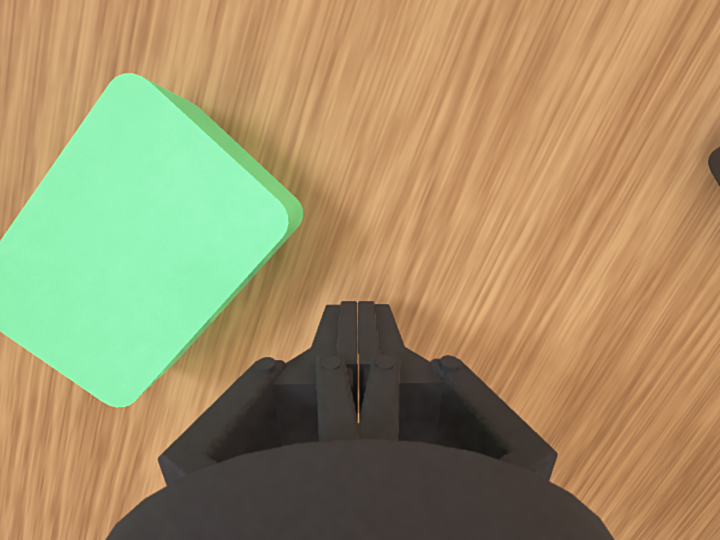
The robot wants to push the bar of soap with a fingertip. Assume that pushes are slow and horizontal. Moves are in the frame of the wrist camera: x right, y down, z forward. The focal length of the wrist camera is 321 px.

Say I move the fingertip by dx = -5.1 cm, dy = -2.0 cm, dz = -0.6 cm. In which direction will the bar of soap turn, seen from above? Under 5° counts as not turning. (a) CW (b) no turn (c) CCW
b

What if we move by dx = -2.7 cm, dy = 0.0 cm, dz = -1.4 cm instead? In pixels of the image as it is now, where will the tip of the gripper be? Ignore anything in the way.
[268, 339]

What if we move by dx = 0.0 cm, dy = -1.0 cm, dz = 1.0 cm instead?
[357, 298]
